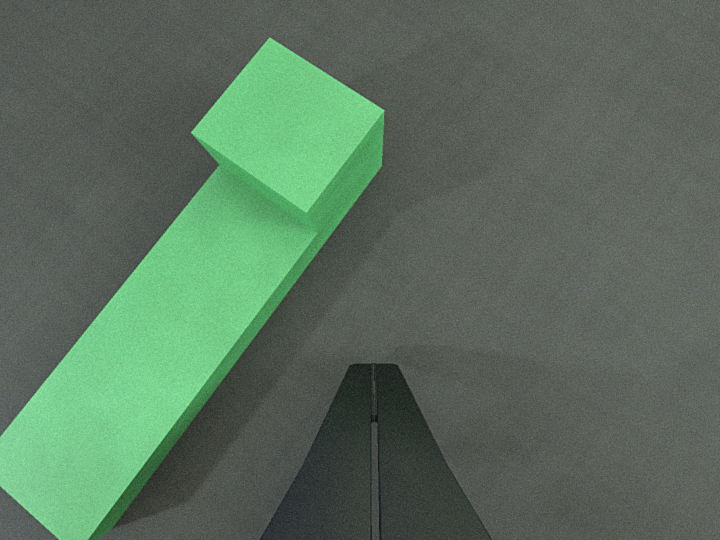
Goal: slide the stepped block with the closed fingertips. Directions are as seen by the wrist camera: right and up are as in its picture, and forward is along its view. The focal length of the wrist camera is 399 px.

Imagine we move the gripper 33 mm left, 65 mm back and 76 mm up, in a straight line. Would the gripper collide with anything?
No.

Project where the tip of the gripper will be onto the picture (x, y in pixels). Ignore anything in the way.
[187, 4]

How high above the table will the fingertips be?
85 mm
